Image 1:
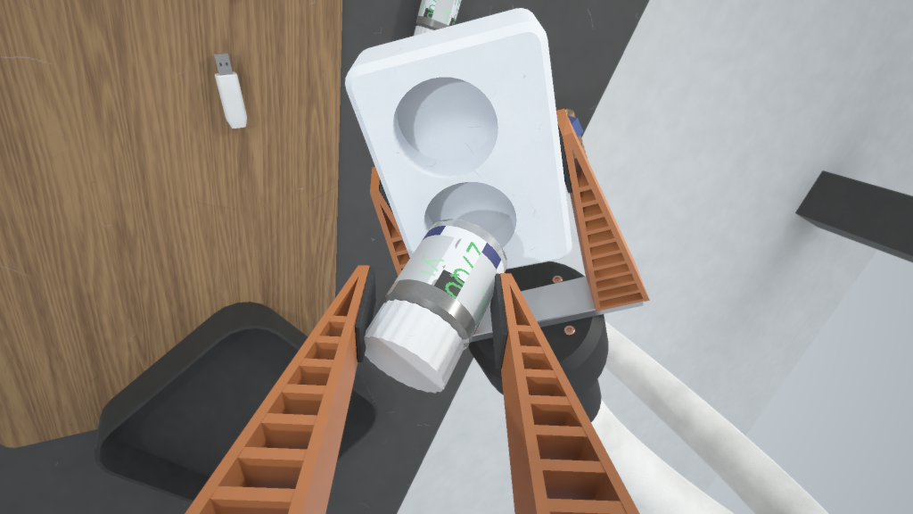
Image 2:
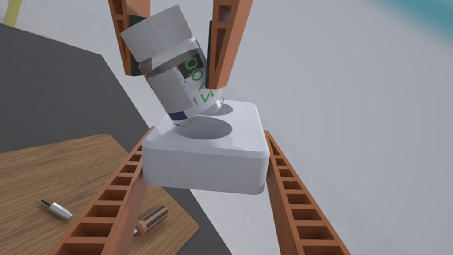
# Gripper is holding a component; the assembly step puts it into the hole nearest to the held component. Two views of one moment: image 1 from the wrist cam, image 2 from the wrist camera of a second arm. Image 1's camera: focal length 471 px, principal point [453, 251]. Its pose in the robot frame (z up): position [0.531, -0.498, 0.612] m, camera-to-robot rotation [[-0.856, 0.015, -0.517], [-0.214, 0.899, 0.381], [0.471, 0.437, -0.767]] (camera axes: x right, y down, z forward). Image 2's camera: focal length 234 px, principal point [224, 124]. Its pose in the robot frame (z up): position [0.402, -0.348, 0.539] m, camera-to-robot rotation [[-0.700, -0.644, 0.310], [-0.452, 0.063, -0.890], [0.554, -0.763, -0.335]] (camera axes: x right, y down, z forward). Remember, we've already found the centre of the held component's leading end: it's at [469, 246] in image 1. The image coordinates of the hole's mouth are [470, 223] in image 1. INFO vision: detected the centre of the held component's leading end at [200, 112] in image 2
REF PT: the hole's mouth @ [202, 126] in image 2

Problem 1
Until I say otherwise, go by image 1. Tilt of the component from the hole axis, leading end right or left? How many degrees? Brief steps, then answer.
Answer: Leading end at [469, 246]
30 mm back along its center line: [426, 321]
If it were straight, that would be at [472, 312]
The difference has a component of 47.5 px left
At about 3.63 px/mm, that's 47.5 / 3.63 = 13.1 mm
Its rear end leans asin(13.1 / 30) = 26° that way, so its leading end points right
Final answer: 26° right
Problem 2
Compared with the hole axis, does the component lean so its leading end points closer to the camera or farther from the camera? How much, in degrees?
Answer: 14° closer
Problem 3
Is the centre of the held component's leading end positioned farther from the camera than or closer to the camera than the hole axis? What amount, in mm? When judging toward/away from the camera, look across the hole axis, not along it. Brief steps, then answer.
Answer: Image 1: leading end at [469, 246], hole at [470, 223]
Image 2: leading end at [200, 112], hole at [202, 126]
Let g be the gap along the axis, d the offset away from image 1's camera, and s the offset to the right in image 1
s ≈ -0.5 mm
In image 1 it looks 7.4 mm out along the axis: 0.55 g + 0.84 d = 7.4
In image 2 it looks 6.8 mm out along the axis: 0.93 g - 0.36 d - 0.11 s = 6.8
Solving: g = 8.5 mm, d = 3.2 mm
Final answer: 3.2 mm farther
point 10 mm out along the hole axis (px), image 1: [470, 240]
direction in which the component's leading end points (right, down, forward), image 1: [0.43, -0.72, 0.55]
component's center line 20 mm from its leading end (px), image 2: [179, 74]
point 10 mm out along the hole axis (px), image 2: [203, 107]
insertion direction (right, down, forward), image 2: [-0.08, 0.93, 0.37]
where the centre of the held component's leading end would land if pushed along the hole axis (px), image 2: [199, 128]
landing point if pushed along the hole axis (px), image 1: [468, 231]
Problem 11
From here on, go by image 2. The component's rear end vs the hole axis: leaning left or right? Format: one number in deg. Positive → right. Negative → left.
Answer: -29
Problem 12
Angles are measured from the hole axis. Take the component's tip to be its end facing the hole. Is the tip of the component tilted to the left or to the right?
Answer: The tip is tilted to the right.
